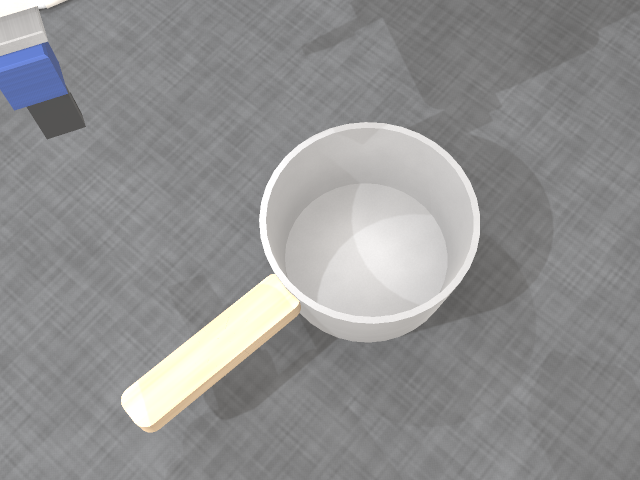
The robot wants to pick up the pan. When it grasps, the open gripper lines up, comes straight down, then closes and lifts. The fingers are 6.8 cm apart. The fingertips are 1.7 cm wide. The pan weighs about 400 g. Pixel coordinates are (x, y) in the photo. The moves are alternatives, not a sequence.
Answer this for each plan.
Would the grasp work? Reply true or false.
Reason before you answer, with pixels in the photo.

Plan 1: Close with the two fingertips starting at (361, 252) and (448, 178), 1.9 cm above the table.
Way in: clear.
The fingers overlap it by 3.8 cm from their tips.
Width at the pads: 0.7 cm
Once gripped, the pads press on it about 5° from head-on.
Weight: about 400 g
Center of mass: (357, 251), 5.9 cm horizontally from the middle of where it's gripped
The pads can hold that.
Answer: true

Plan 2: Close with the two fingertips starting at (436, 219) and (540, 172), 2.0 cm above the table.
Way in: clear.
The fingers overlap it by 3.7 cm from their tips.
Width at the pads: 0.6 cm
Once gripped, the pads press on it about 5° from head-on.
Weight: about 400 g
Center of mass: (357, 251), 5.9 cm horizontally from the middle of where it's gripped
The pads can hold that.
Answer: true

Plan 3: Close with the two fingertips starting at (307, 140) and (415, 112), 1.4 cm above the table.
Way in: clear.
Between the pads: nothing. They close 1.2 cm to the side of it.
Answer: false

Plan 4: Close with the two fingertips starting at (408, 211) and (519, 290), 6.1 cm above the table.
Way in: clear.
Between the pads: nothing. They close 0.4 cm short of it.
Answer: false

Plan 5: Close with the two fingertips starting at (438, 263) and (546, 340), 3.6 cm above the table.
Way in: clear.
The fingers overlap it by 2.1 cm from their tips.
Width at the pads: 0.6 cm
Once gripped, the pads press on it about 5° from head-on.
Weight: about 400 g
Center of mass: (357, 251), 5.6 cm horizontally from the middle of where it's gripped
The pads can hold that.
Answer: true
